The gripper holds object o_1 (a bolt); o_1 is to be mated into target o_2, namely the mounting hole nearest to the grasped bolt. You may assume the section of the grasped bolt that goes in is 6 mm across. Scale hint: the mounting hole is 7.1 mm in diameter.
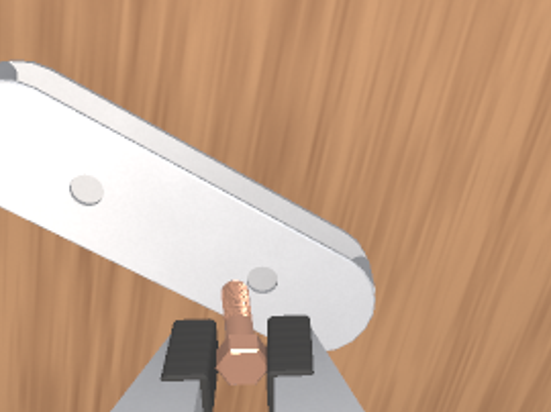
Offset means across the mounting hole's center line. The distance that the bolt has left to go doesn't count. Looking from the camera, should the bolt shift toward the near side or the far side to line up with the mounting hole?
Far side
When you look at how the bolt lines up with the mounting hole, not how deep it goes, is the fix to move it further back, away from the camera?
Yes
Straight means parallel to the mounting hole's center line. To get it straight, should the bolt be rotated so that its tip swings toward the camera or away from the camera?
Away from the camera
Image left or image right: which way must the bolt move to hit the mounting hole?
Image right
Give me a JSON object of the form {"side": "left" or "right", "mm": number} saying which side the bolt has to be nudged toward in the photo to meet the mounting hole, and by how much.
{"side": "right", "mm": 6.0}
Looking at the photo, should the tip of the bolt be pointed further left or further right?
It should be pointed further right.
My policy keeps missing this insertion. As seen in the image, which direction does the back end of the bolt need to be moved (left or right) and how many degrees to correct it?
Left, 7 degrees
